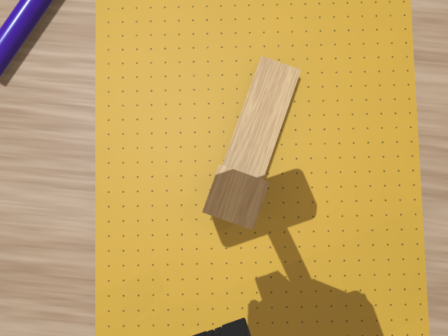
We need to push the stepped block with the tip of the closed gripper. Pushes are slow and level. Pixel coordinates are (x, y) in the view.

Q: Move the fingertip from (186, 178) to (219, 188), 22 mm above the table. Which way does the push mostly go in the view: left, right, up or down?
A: right

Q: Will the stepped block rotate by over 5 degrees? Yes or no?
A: Yes
